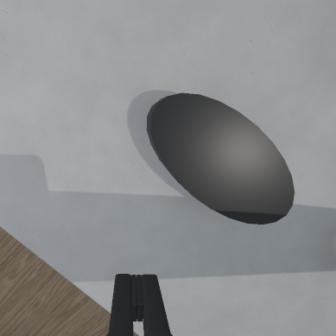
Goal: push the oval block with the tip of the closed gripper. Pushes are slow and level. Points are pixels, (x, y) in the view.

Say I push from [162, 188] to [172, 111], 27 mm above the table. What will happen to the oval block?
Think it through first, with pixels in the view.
In the view, it goes mostly up.
The center of mass is at [217, 159].
The push's line passes left of the center of mass.
Pushing up, left of the center of mass, turns it clockwise.
Answer: It slides, and turns clockwise by about 25° (seen from above).
